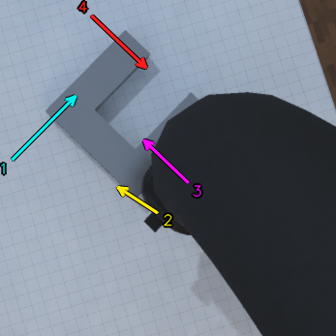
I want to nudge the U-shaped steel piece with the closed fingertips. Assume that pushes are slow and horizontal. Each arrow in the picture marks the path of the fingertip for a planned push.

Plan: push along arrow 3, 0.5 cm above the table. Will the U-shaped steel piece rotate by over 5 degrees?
No
